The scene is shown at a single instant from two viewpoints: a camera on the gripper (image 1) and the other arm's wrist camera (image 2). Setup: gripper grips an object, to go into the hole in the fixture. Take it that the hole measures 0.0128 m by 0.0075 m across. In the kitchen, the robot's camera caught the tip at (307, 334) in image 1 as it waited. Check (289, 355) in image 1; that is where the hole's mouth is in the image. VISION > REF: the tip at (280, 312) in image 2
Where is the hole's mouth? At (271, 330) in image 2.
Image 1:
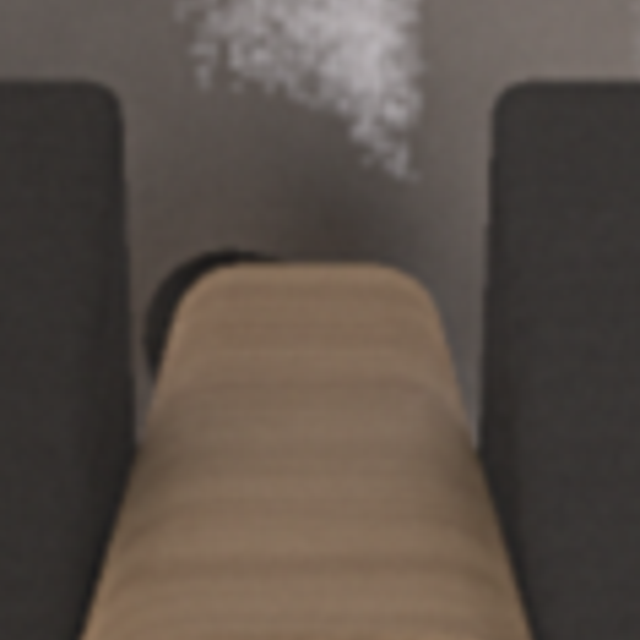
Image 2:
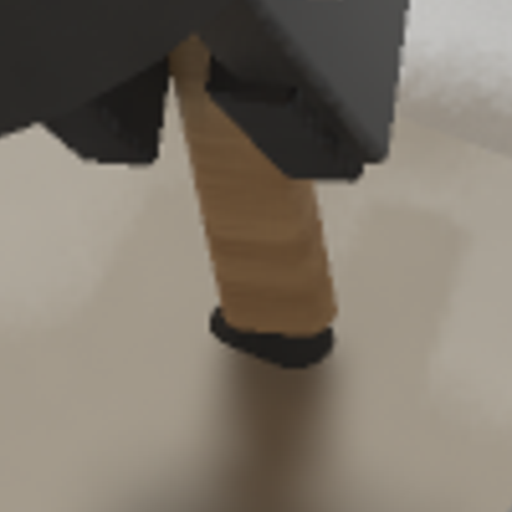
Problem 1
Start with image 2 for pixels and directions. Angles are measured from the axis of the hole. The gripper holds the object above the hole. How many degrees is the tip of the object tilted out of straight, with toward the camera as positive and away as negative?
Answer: -2°
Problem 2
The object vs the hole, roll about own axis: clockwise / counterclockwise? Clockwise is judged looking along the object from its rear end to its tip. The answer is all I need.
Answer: Counterclockwise
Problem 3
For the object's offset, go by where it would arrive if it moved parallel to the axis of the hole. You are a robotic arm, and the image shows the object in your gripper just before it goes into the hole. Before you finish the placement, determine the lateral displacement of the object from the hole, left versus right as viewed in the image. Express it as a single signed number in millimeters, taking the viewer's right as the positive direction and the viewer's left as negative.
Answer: +1 mm
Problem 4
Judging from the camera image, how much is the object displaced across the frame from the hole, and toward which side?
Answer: 1 mm toward the right
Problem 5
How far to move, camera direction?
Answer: 1 mm toward the camera.
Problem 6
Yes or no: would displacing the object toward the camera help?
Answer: Yes
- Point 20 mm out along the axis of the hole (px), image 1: (331, 398)
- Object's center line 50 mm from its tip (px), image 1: (307, 581)
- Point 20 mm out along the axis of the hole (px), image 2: (263, 178)
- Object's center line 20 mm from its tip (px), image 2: (251, 166)
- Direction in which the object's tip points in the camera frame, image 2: [0.12, 0.70, 0.70]
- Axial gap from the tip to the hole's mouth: 2 mm
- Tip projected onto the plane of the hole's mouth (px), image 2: (280, 324)
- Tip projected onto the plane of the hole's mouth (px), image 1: (304, 331)
